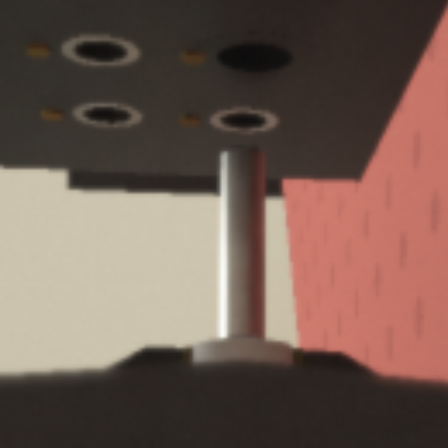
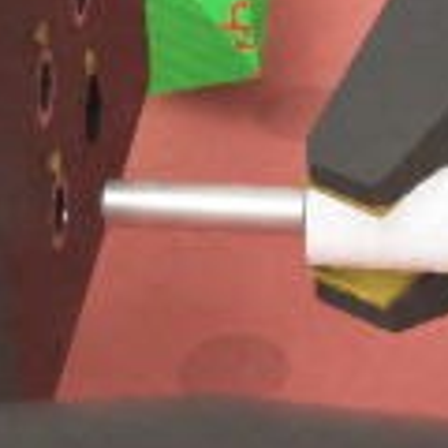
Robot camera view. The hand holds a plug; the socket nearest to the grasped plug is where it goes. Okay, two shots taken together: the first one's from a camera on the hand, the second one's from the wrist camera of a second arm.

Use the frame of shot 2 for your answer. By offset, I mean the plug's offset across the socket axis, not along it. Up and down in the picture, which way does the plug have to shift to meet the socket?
Down

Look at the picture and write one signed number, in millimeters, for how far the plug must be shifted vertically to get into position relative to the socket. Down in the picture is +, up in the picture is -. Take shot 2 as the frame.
+0.9 mm

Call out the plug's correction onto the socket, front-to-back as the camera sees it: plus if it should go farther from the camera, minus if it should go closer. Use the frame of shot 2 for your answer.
-1.2 mm

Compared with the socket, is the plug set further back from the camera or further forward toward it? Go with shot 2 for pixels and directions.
Further back
